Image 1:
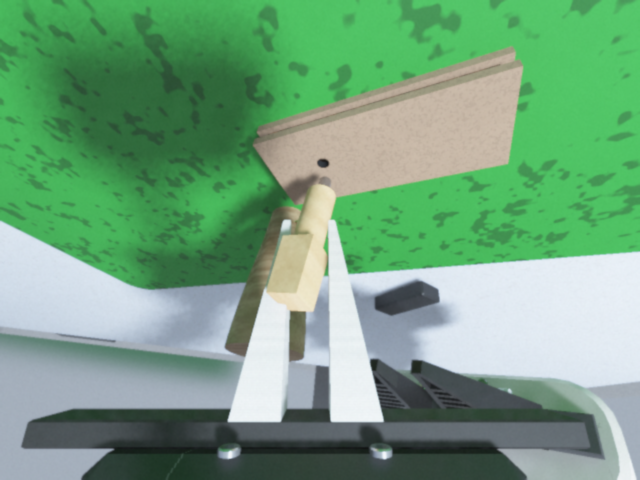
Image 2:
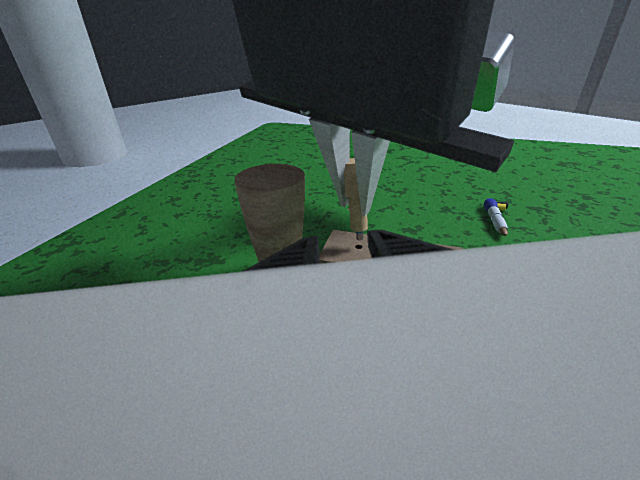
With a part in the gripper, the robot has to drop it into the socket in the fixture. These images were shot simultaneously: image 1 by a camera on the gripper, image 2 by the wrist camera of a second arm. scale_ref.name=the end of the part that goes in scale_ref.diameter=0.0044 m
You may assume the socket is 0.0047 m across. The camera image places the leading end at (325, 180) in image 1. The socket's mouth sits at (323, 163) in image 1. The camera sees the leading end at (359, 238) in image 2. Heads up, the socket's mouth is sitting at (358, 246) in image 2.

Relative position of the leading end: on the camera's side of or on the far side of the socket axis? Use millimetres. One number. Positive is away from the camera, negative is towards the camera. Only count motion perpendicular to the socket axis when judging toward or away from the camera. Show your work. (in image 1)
Image 1: leading end at (325, 180), socket at (323, 163)
Image 2: leading end at (359, 238), socket at (358, 246)
Let g be the gap along the axis, d the offset away from image 1's camera, and s the offset to the right in image 1
s ≈ 1.6 mm
In image 1 it looks 5.8 mm out along the axis: 0.68 g + 0.73 d - 0.01 s = 5.8
In image 2 it looks 4.8 mm out along the axis: 0.83 g - 0.45 d - 0.34 s = 4.8
Solving: g = 7.1 mm, d = 1.3 mm
Final answer: 1.3
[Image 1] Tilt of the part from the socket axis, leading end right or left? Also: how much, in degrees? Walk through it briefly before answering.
Leading end at (325, 180)
30 mm back along its center line: (305, 251)
If it were straight, that would be at (317, 254)
The difference has a component of 13.1 px left
At about 3.35 px/mm, that's 13.1 / 3.35 = 3.9 mm
Its rear end leans asin(3.9 / 30) = 7° that way, so its leading end points right
Final answer: right, 7°
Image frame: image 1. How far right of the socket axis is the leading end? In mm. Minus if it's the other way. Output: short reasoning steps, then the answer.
Leading end at (325, 180), socket at (323, 163)
Gap along the axis ≈ 7.2 mm
Pushed straight in, it lands at (327, 166)
Its miss has a component of 4.3 px right
Scale that way ≈ 2.74 px/mm
Offset = 4.3 / 2.74 = 1.6 mm
Final answer: 1.6
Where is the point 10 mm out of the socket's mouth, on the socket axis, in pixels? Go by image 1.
(320, 183)
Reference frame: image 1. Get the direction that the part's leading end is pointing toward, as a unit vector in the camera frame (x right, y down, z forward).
[0.22, -0.81, 0.55]
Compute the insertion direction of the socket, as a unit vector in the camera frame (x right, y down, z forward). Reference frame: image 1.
[0.09, -0.84, 0.54]
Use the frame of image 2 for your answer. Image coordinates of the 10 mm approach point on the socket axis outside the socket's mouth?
(359, 232)
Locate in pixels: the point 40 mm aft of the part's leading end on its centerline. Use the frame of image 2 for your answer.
(355, 172)
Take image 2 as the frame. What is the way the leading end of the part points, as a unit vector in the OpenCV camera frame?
[0.11, 0.89, 0.45]
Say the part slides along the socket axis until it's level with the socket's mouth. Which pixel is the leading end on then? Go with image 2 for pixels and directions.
(359, 248)
